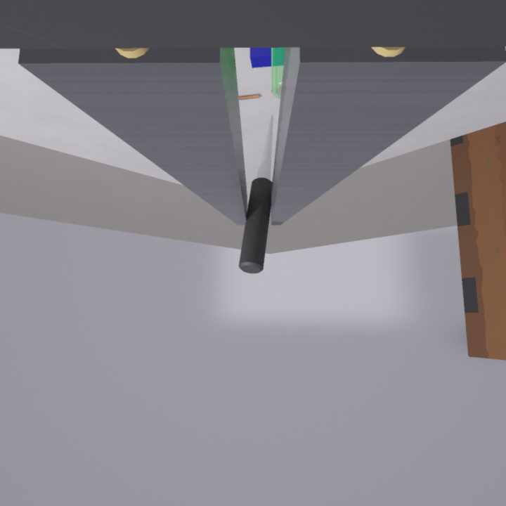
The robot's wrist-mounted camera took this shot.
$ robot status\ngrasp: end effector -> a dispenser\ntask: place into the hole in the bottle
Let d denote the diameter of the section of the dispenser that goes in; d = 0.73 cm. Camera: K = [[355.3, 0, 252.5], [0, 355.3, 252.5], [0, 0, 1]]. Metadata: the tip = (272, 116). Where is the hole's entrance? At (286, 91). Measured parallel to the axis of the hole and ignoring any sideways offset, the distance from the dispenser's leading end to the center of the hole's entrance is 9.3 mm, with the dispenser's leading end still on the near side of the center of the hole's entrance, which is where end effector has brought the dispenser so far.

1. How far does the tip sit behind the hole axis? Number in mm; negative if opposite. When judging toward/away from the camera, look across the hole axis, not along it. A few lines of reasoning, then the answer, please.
Tip at (272, 116), hole at (286, 91)
Gap along the axis ≈ 9.3 mm
Pushed straight in, it lands at (272, 100)
Its miss has a component of 8.7 px away from the viewer
Scale that way ≈ 1.08 px/mm
Offset = 8.7 / 1.08 = 8.1 mm
Final answer: 8.1
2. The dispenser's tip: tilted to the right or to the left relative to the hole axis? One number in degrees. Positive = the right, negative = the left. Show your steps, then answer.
Tip at (272, 116)
50 mm back along its center line: (261, 189)
If it were straight, that would be at (272, 203)
The difference has a component of 9.3 px to the left
At about 1.96 px/mm, that's 9.3 / 1.96 = 4.7 mm
Its back end leans asin(4.7 / 50) = 5° that way, so its tip points to the right
Final answer: 5
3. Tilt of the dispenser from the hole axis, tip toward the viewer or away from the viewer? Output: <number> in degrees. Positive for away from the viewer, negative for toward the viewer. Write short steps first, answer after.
If it were straight, the dispenser would be seen about 60° from end-on
It's seen about 43° from end-on
Its back end leans 60 - 43 = 17° toward the viewer, so its tip points away from the viewer
Final answer: 17
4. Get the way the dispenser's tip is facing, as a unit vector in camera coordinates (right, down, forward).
[0.12, -0.89, 0.44]
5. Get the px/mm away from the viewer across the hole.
1.1
